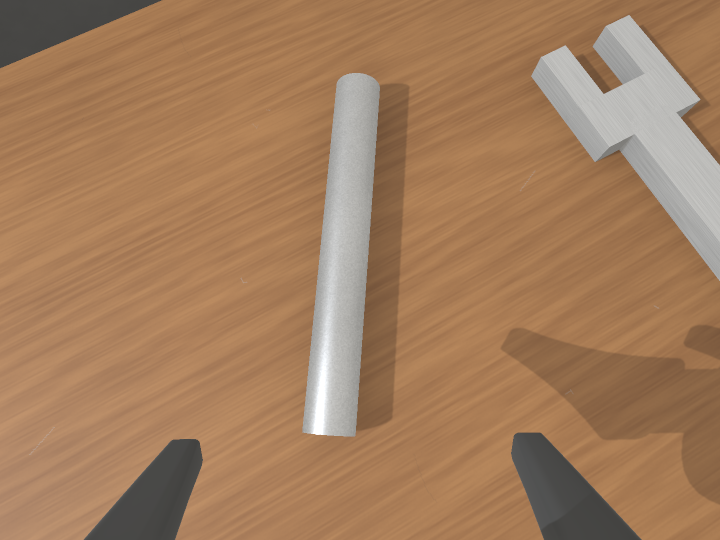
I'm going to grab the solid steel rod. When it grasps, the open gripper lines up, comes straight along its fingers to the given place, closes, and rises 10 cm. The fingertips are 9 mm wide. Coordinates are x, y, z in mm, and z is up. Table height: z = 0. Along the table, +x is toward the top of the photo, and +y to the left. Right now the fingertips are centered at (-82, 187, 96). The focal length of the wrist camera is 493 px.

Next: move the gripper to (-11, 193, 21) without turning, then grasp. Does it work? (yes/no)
no

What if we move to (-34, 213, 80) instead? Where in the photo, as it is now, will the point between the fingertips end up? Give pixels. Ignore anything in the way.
(262, 260)

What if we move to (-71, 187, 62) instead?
(357, 400)

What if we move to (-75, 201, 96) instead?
(294, 412)

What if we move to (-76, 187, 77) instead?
(357, 416)

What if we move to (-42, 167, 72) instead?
(425, 293)
